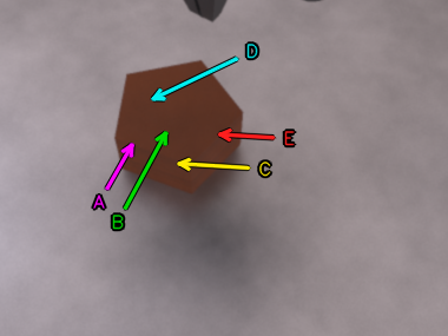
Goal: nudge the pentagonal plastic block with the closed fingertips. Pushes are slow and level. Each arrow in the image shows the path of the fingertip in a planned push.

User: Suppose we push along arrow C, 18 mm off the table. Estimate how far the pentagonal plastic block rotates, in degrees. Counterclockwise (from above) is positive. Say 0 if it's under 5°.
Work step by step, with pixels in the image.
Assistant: The push goes from [248, 167] to [179, 163].
In the image, it goes mostly left.
The center of mass is at [176, 124].
The push's line passes below the center of mass.
Pushing left, below the center of mass, turns it clockwise.
Answer: -25
